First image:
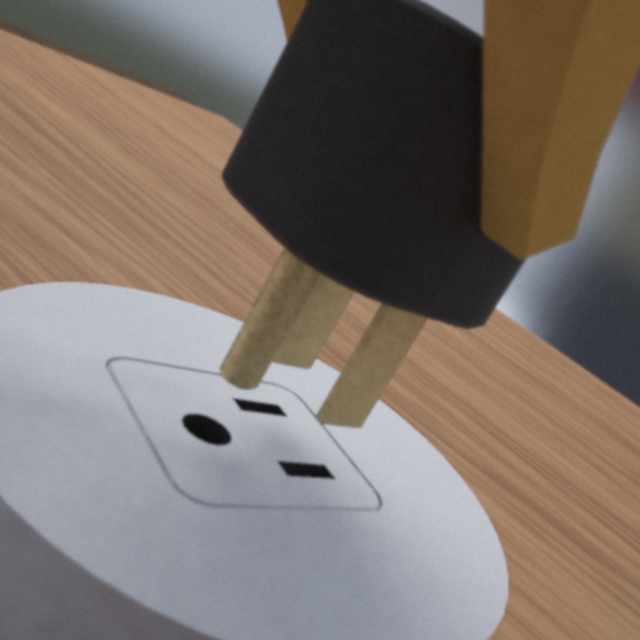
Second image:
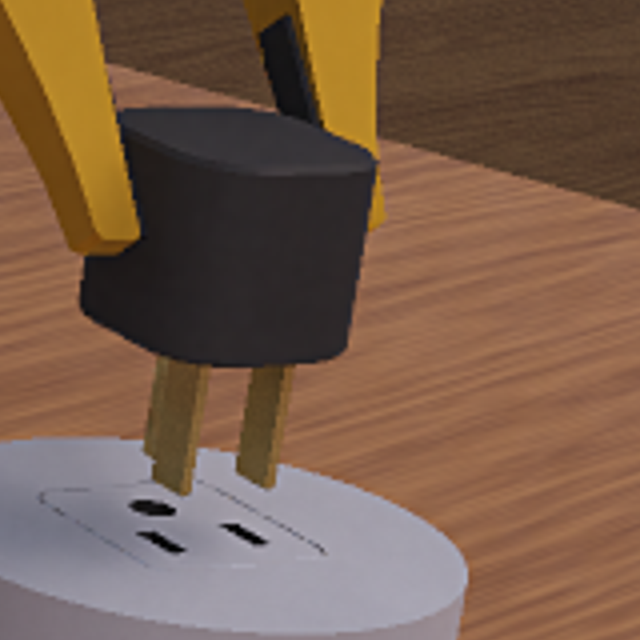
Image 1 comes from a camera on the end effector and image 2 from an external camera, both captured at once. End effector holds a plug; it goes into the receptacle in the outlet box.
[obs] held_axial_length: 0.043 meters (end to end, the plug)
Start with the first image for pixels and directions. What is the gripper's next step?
It's lined up and straight, so guide it straight in.
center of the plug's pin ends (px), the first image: [278, 387]
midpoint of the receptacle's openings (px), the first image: [249, 433]
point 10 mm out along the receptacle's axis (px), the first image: [288, 365]
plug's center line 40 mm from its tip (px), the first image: [455, 75]
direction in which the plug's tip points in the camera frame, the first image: [-0.51, 0.83, 0.25]
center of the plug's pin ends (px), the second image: [188, 472]
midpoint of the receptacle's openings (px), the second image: [179, 524]
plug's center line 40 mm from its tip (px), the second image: [238, 157]
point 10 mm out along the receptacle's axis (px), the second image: [191, 448]
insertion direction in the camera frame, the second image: [-0.10, 0.93, 0.34]
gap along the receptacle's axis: 0.007 m
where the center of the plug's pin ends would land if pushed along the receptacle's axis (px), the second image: [179, 525]
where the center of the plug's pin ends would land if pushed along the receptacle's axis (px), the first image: [251, 435]
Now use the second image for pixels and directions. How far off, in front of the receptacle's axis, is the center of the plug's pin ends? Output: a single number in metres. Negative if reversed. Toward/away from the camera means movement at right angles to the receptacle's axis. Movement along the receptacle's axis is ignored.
0.000
